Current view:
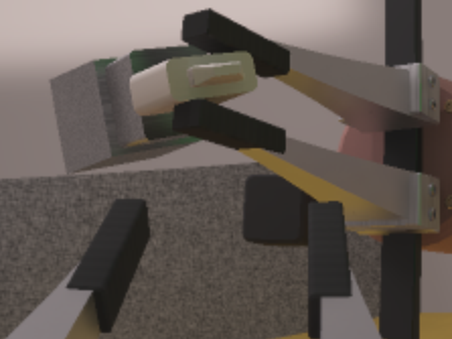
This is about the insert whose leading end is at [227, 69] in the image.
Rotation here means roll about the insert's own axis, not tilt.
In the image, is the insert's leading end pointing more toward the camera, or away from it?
Toward
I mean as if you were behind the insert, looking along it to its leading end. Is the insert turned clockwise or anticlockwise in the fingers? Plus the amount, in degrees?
19 degrees clockwise
